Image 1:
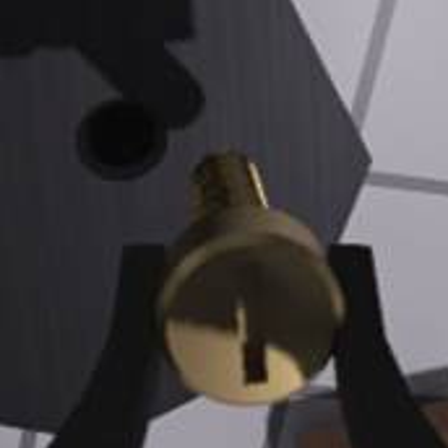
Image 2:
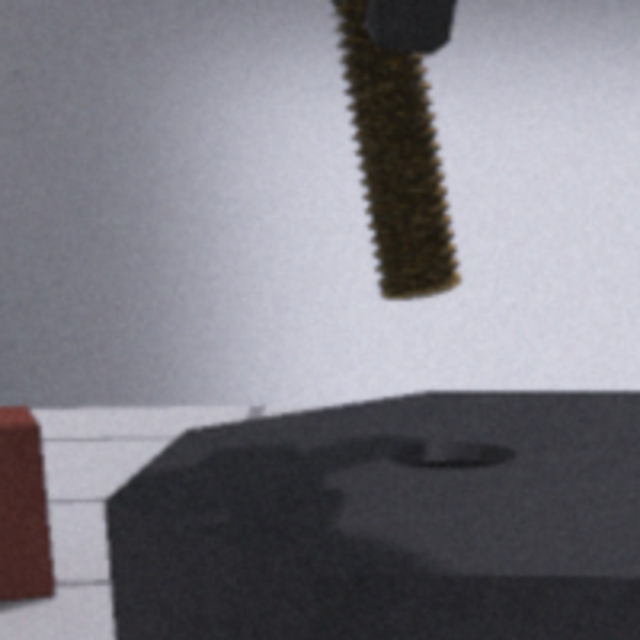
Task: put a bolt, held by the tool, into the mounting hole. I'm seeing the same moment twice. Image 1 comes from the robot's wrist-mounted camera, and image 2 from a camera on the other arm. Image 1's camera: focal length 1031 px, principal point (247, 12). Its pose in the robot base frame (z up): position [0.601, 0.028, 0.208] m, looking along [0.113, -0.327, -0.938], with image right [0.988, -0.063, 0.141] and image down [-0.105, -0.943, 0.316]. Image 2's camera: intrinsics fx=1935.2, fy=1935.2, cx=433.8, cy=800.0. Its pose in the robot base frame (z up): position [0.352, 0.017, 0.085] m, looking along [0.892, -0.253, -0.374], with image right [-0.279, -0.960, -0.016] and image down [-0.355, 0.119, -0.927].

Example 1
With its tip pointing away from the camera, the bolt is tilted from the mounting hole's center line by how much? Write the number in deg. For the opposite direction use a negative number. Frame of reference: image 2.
5

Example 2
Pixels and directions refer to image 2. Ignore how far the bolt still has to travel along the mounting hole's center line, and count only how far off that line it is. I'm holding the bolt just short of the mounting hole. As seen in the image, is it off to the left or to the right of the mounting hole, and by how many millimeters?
To the left, 4 mm

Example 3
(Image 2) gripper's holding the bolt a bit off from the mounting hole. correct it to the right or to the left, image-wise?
to the right

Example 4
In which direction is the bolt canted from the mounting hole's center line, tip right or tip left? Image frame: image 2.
right

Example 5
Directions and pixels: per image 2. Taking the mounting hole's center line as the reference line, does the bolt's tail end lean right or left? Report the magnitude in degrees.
8° left

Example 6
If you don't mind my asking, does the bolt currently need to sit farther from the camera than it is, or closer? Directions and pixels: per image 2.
closer

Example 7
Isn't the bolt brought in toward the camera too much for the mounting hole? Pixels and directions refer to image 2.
No
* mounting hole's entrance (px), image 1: (121, 140)
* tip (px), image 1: (222, 181)
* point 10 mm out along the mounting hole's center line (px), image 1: (123, 164)
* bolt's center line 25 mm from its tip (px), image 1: (233, 236)
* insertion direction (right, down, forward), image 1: [-0.14, -0.32, 0.94]
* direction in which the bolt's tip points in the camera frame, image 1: [-0.09, -0.16, 0.98]
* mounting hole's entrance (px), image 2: (452, 455)
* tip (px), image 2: (421, 290)
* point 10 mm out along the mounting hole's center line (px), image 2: (451, 379)
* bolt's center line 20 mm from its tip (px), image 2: (395, 139)
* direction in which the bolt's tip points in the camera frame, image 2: [0.16, 0.88, 0.45]
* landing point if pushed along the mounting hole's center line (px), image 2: (423, 431)
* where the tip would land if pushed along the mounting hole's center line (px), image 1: (210, 133)
